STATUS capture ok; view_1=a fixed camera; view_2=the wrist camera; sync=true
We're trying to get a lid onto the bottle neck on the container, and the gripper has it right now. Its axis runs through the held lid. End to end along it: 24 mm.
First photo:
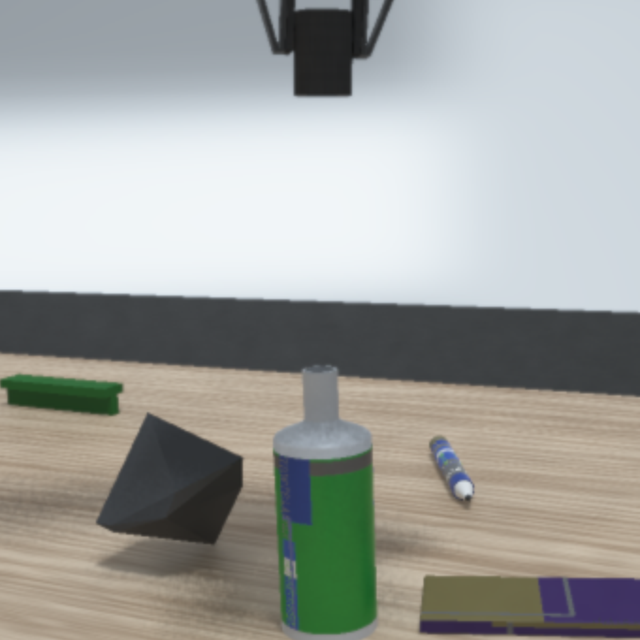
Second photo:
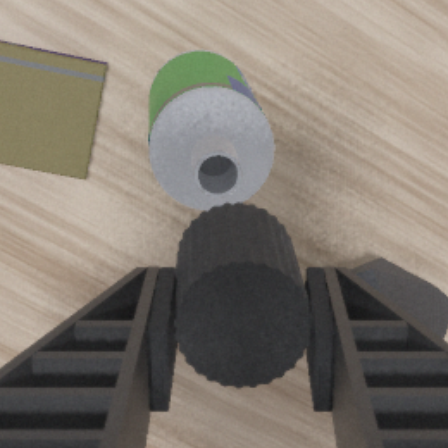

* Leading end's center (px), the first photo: (322, 96)
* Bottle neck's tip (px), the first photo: (319, 369)
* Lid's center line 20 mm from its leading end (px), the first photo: (322, 26)
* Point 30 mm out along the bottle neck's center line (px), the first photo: (316, 278)
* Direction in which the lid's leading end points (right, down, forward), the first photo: [0.00, 0.98, 0.21]
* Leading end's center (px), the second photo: (235, 258)
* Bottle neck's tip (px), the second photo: (217, 174)
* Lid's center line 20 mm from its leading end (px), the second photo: (242, 312)
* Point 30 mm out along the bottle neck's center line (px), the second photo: (227, 213)
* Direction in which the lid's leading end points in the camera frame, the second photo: [-0.05, -0.32, 0.95]
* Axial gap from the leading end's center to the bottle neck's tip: 86.4 mm
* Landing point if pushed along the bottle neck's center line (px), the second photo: (204, 128)
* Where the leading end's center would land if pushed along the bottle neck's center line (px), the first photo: (332, 375)
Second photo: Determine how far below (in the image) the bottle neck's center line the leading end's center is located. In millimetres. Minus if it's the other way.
-11.3
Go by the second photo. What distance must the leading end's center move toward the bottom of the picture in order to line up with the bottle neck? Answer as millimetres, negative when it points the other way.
11.3
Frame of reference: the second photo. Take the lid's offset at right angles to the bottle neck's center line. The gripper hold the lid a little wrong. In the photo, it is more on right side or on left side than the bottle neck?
Left side
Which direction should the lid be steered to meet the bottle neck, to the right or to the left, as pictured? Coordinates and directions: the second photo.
It should be steered to the right.
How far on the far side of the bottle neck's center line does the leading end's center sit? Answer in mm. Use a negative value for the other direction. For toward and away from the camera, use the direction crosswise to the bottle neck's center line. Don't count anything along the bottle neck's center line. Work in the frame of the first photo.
-11.0
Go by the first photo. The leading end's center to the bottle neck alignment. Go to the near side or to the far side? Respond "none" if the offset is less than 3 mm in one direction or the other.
Far side
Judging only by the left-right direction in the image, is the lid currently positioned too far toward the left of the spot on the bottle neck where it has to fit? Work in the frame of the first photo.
No
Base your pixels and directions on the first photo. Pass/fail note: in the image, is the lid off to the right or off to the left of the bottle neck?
Off to the right
